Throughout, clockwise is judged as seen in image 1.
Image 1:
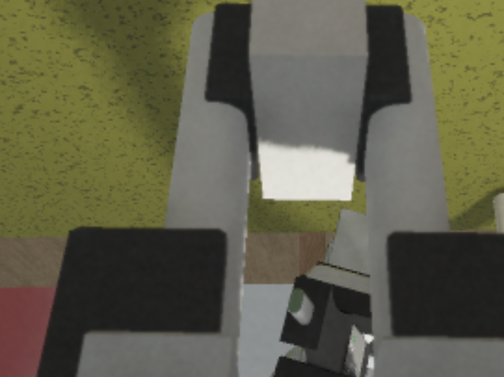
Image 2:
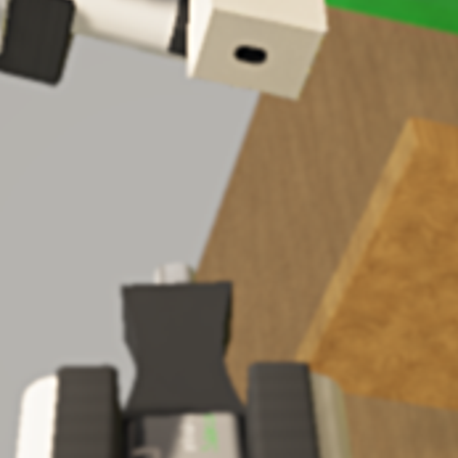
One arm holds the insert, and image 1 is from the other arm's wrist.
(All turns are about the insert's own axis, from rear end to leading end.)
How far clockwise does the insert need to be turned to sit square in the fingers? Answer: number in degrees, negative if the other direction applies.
0
